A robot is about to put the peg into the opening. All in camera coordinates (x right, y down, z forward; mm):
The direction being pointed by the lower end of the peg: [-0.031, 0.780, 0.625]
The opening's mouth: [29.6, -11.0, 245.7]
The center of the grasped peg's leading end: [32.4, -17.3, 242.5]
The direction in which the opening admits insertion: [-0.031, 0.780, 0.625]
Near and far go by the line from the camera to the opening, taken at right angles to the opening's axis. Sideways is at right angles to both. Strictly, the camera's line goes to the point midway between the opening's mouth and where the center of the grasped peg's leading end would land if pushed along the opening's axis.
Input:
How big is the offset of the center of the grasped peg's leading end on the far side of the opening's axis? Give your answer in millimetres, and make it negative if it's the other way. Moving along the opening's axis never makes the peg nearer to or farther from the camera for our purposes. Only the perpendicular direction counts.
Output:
+2

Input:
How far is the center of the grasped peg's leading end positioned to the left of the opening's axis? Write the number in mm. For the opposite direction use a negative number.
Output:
-2

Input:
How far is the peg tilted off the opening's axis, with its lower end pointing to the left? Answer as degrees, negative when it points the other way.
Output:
0

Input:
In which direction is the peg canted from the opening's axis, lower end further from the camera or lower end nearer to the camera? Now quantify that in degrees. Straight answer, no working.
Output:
0°
